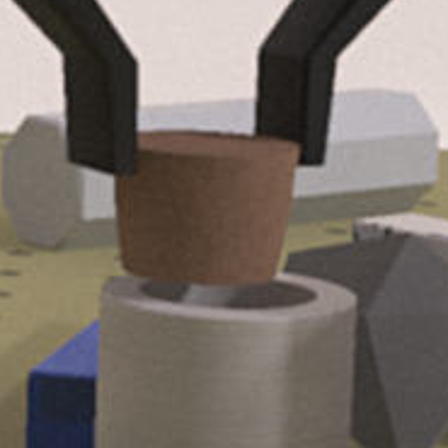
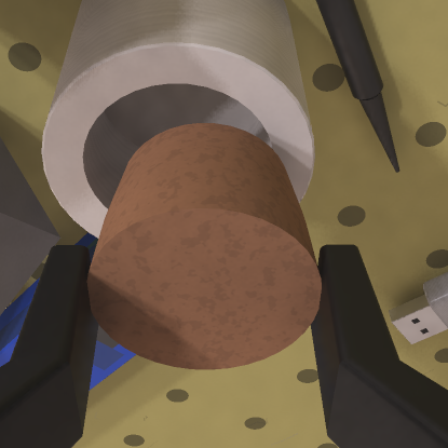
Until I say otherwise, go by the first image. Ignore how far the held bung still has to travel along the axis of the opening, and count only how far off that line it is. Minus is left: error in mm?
-5 mm
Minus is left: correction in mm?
5 mm
